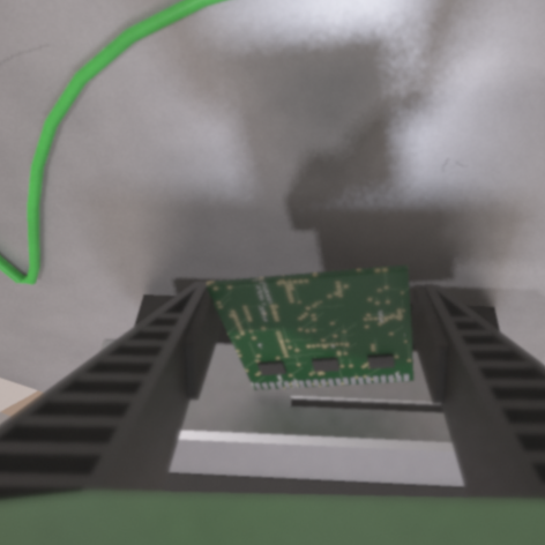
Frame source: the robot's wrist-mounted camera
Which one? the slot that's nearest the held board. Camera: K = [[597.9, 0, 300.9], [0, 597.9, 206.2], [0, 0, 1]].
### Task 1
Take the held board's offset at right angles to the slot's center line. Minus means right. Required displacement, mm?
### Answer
-11.1 mm
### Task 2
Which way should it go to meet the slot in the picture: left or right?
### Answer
Right
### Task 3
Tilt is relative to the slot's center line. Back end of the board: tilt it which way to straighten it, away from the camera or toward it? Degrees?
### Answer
Away from the camera, 4°
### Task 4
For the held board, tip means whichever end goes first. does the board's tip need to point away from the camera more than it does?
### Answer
no
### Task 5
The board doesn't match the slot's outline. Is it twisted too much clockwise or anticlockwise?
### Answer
anticlockwise
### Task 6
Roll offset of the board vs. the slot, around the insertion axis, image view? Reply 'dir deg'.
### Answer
ccw 2
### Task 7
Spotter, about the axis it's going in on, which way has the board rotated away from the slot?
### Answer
Counterclockwise
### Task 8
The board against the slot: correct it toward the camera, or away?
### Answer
toward the camera
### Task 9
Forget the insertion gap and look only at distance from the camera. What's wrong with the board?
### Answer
Too far from the camera.
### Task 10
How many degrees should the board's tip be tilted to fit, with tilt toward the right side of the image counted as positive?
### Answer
-8°
